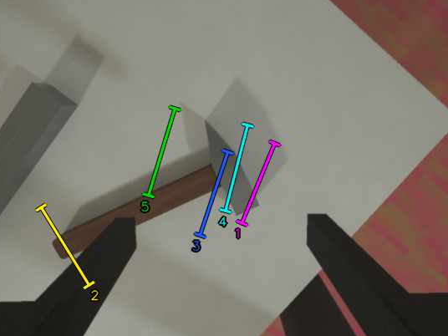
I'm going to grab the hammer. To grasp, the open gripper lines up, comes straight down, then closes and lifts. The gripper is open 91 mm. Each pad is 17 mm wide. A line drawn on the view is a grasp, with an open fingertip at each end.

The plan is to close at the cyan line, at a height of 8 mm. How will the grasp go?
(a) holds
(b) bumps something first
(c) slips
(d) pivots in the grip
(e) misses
a
